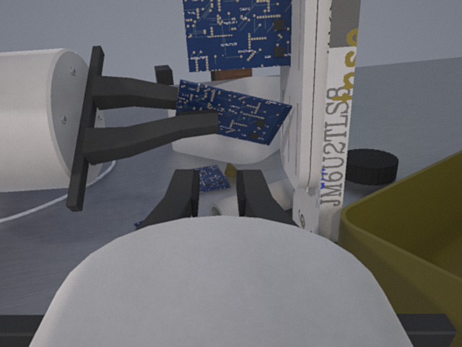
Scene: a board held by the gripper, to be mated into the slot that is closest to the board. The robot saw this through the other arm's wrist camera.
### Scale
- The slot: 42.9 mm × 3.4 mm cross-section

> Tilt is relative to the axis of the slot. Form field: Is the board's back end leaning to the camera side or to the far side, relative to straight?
The back end leans 5° to the camera side.
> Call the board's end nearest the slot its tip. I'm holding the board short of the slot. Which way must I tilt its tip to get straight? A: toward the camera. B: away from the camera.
A
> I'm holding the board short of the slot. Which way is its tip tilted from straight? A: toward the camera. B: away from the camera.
B
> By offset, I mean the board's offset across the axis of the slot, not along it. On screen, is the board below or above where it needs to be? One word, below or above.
above
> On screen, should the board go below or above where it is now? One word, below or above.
below
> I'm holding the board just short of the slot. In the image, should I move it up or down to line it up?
down
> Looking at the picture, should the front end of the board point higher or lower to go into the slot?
higher
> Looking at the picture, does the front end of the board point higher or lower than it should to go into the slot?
lower
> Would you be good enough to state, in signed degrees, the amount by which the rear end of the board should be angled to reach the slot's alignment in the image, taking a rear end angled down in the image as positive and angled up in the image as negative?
+16°
